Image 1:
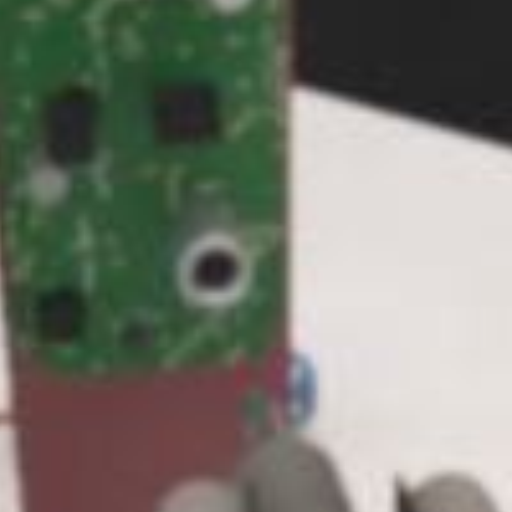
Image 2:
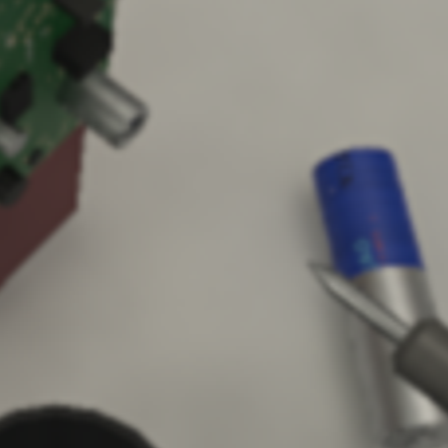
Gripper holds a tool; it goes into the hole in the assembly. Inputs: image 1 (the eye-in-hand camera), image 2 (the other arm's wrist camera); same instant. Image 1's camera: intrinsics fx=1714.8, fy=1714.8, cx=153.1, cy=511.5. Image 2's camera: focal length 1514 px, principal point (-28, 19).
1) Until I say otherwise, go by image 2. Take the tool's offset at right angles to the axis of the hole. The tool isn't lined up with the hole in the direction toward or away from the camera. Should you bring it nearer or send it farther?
Farther
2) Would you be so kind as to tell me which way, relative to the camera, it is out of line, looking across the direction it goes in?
Toward the camera
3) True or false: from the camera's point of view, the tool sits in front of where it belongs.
True
